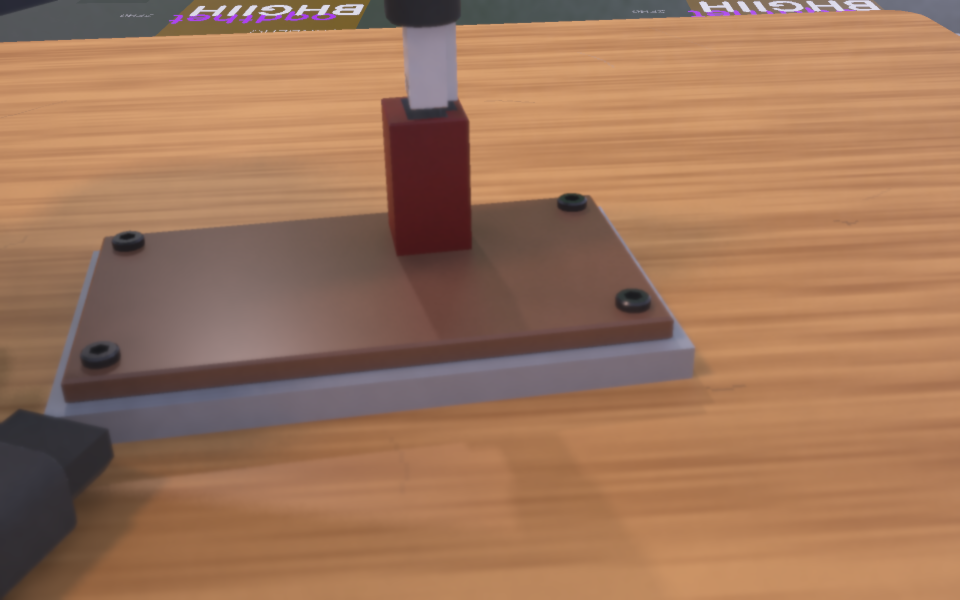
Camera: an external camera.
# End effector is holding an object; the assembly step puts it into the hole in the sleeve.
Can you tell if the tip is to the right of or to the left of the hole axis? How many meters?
0.000 m
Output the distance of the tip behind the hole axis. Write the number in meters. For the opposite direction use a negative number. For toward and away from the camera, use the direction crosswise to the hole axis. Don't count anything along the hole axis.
0.001
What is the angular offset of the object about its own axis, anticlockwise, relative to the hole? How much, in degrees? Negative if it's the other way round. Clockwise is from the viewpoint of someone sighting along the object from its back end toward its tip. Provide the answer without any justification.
-2
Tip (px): [426, 98]
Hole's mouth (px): [423, 107]
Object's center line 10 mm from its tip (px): [423, 44]
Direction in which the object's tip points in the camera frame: [0.02, 0.88, 0.48]
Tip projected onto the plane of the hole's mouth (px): [426, 106]
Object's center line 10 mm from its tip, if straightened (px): [423, 44]
